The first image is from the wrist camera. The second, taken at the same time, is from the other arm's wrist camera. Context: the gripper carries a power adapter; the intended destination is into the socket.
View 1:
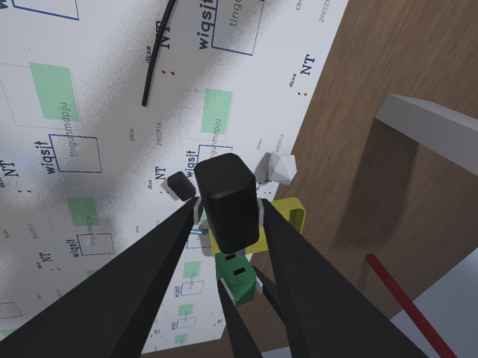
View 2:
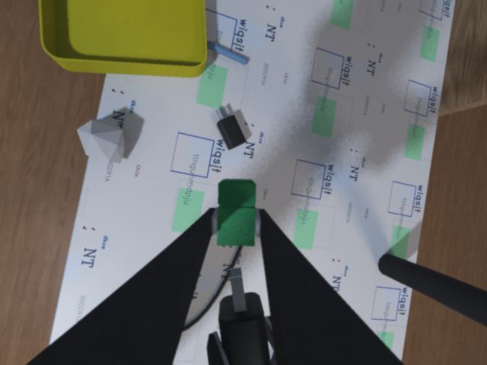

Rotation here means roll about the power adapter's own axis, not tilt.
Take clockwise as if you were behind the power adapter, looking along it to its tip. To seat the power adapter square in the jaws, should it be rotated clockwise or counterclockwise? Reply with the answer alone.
clockwise

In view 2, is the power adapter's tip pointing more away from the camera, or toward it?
toward
